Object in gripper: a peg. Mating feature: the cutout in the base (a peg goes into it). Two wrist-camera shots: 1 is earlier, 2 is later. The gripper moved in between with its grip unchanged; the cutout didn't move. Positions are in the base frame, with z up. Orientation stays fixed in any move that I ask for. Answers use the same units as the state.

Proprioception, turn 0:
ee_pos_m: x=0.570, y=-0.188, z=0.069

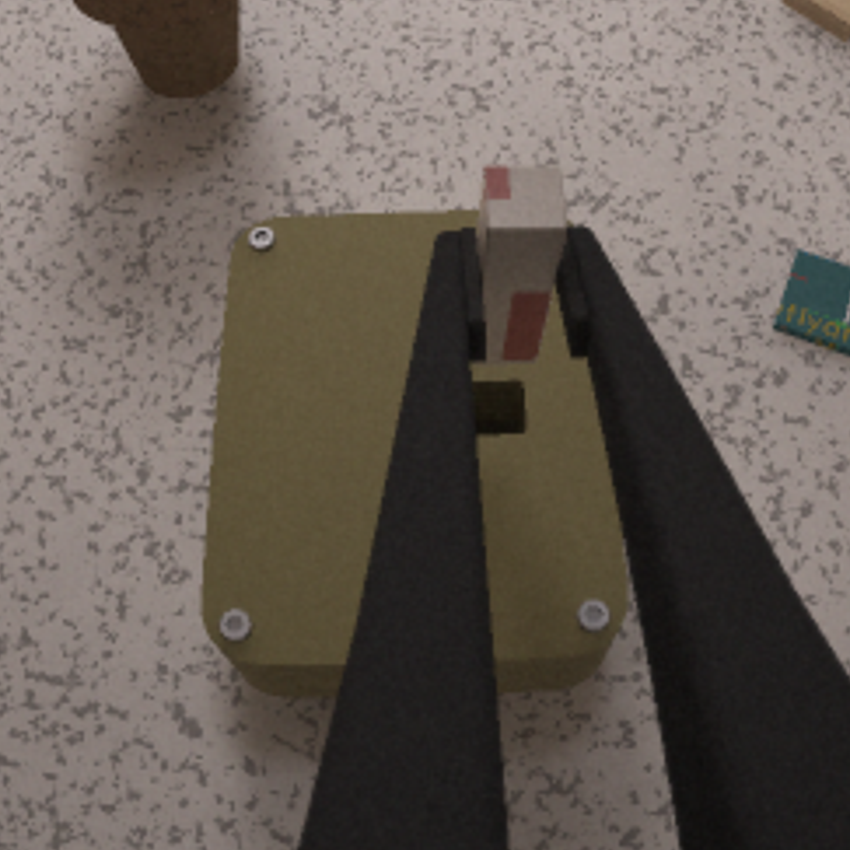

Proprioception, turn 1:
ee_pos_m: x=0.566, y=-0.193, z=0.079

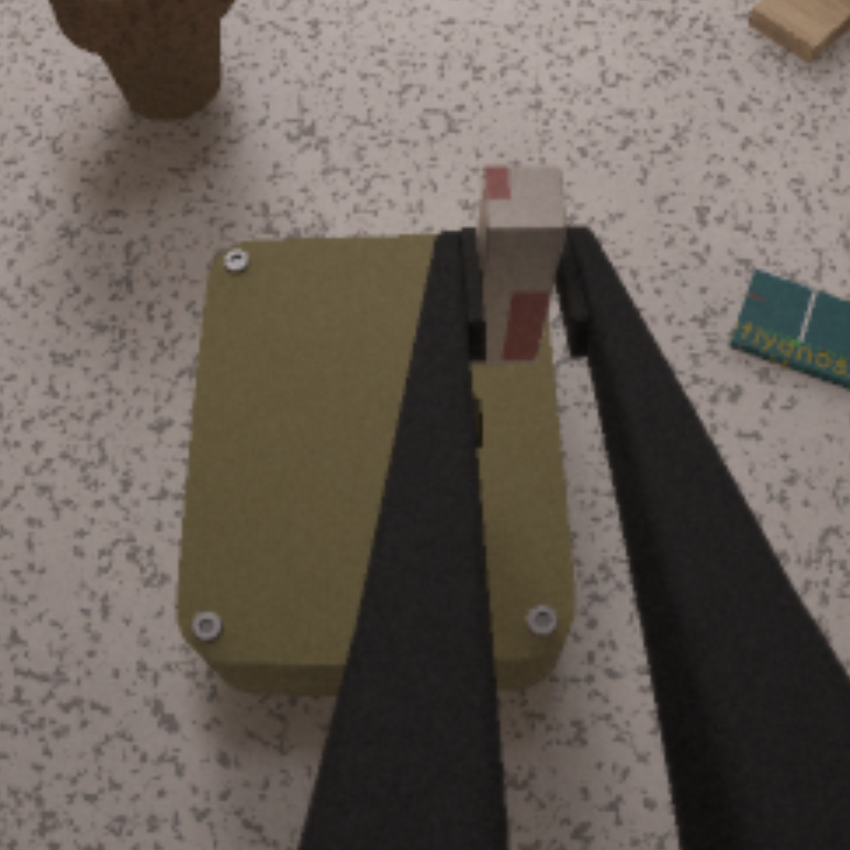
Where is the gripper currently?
x=0.566, y=-0.193, z=0.079
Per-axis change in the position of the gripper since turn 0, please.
x=-0.004, y=-0.005, z=0.010
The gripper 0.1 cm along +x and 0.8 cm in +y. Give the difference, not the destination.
x=0.001, y=0.008, z=0.000
